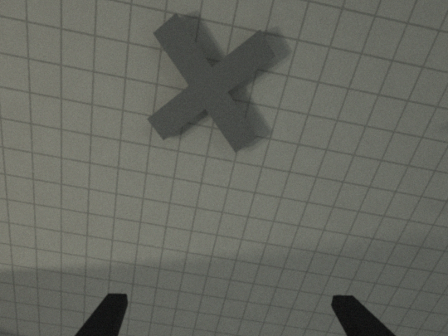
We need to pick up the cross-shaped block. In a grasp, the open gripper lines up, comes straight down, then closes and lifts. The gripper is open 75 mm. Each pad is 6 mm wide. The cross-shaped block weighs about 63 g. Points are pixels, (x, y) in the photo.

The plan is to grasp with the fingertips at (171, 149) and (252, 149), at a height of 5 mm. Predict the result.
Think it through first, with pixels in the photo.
Way in: clear.
The fingers overlap it by 9 mm from their tips.
They only catch its edge, so the first finger pushes it aside.
Answer: A finger catches its edge, and pushes it aside.
